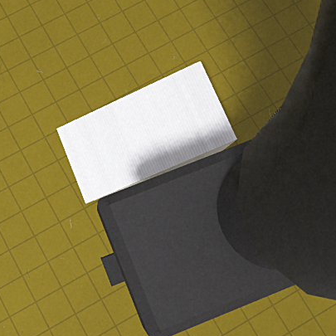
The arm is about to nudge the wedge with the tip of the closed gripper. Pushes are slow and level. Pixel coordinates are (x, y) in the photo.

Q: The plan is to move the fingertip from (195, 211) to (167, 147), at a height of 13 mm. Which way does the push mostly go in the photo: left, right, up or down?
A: up

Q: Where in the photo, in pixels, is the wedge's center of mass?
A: (159, 129)

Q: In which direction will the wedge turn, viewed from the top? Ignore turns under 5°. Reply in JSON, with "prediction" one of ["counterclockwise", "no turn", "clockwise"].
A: {"prediction": "no turn"}
